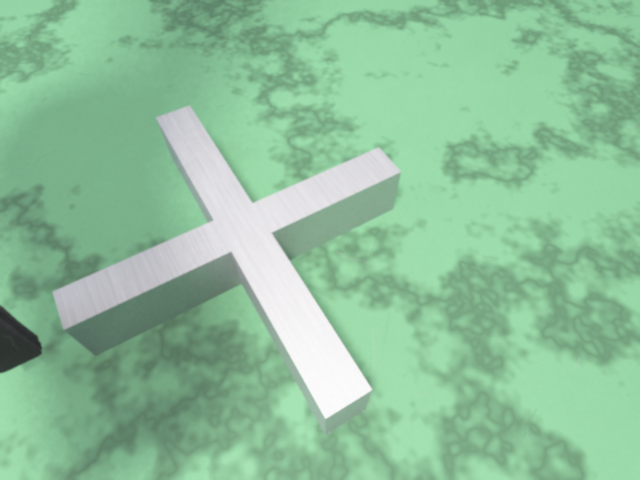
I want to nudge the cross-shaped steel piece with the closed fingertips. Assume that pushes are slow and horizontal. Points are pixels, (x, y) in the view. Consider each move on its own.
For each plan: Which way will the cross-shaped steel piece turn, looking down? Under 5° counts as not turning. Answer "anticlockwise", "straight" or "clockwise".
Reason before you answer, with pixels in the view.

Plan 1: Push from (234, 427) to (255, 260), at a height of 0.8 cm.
Center of mass: (246, 244)
Looking along the push, its line passes 0.3 cm right of the center of mass.
The fingertip meets that side 58° from head-on, so it slides along it, and the force ends up right of the center of mass.
That turns it counterclockwise.
Answer: anticlockwise

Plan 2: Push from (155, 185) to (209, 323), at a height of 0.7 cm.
Center of mass: (246, 244)
Looking along the push, its line passes 2.3 cm right of the center of mass.
Pushing on the right turns it counterclockwise.
Answer: anticlockwise

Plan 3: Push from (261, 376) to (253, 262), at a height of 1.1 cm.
Center of mass: (246, 244)
Looking along the push, its line passes 0.2 cm right of the center of mass.
The fingertip meets that side 68° from head-on, so it slides along it, and the force ends up right of the center of mass.
That turns it counterclockwise.
Answer: anticlockwise
